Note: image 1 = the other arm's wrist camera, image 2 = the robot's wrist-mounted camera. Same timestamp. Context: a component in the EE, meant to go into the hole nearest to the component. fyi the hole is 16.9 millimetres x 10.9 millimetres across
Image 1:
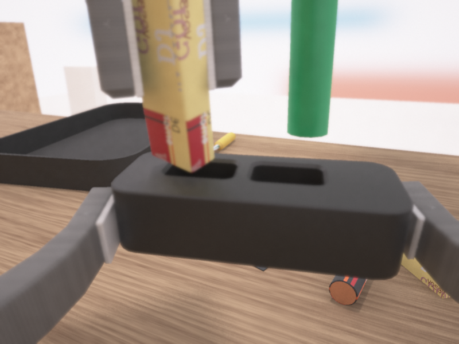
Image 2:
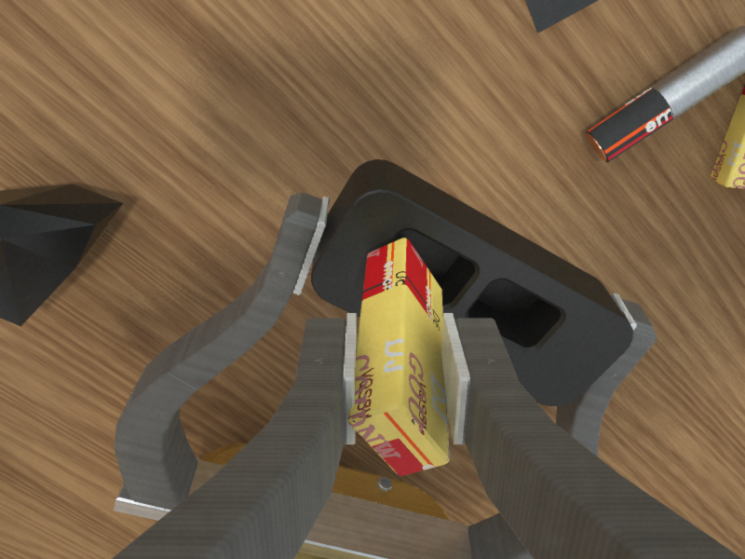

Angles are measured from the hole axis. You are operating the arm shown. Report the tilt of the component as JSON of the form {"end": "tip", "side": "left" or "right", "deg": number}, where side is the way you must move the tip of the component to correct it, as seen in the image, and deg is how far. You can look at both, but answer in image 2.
{"end": "tip", "side": "left", "deg": 6}
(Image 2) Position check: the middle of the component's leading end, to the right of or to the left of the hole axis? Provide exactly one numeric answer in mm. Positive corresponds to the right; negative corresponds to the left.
-4.0
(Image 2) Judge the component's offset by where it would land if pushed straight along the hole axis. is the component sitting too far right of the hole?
no
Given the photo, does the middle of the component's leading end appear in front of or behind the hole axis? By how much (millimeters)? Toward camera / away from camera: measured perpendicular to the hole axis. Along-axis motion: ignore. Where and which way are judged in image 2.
In front, 2.2 mm
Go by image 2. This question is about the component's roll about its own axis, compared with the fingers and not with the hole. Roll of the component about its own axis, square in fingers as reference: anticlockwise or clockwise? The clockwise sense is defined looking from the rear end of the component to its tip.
Anticlockwise
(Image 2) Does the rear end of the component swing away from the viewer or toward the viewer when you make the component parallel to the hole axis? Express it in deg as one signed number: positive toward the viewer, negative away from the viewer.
7
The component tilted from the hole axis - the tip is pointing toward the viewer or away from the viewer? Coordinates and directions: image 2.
Toward
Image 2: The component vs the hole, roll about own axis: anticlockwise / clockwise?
Clockwise
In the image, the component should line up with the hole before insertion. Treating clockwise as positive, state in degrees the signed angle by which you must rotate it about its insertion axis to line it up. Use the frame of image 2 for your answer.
-28°
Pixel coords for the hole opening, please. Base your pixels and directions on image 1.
(201, 167)
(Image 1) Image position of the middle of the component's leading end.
(182, 157)
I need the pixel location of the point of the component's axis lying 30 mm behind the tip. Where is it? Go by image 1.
(166, 28)
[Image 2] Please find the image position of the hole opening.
(426, 270)
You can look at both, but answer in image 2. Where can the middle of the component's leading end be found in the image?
(405, 272)
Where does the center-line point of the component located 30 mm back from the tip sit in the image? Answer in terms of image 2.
(401, 403)
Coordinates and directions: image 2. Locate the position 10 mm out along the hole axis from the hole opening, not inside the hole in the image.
(432, 300)
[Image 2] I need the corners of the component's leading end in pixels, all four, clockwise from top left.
(369, 253), (405, 237), (440, 289), (405, 303)
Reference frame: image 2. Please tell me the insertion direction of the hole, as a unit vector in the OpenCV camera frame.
[-0.01, -0.51, 0.86]
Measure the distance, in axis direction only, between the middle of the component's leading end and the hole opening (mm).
2.8 mm
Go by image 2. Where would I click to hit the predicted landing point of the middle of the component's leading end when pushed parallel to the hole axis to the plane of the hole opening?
(404, 264)
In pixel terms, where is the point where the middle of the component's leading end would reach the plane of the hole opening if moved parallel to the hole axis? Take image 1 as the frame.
(183, 167)
